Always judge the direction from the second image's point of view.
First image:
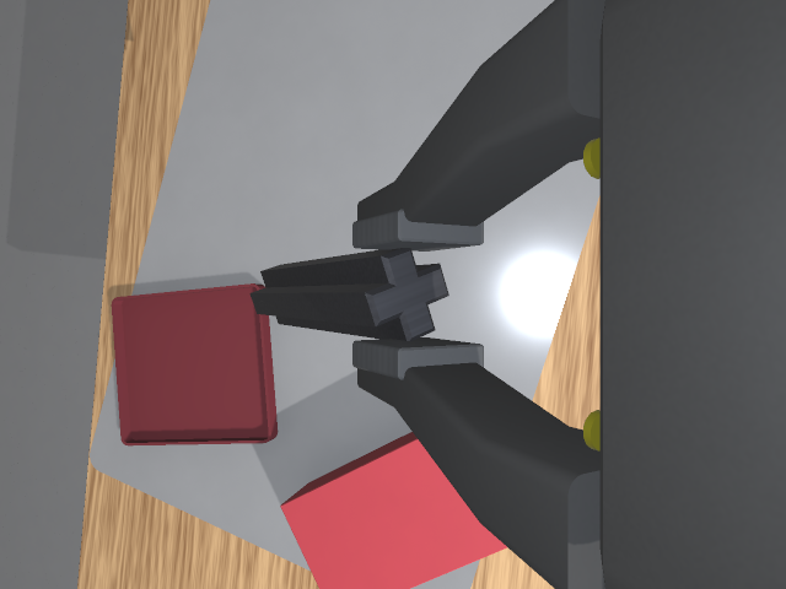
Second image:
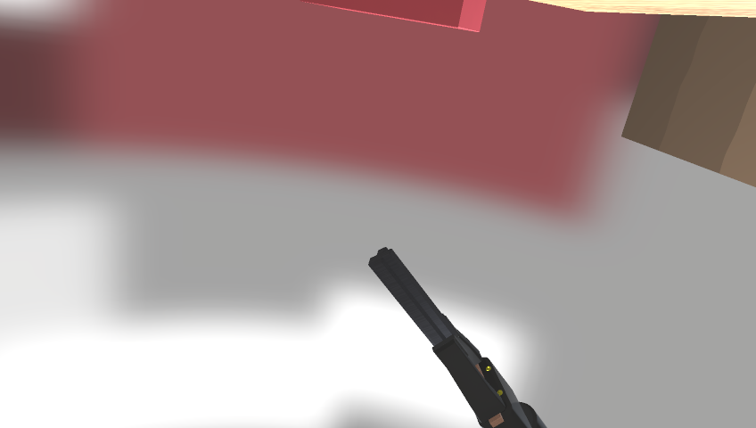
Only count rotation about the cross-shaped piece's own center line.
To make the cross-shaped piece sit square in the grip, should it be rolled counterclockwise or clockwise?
Counterclockwise
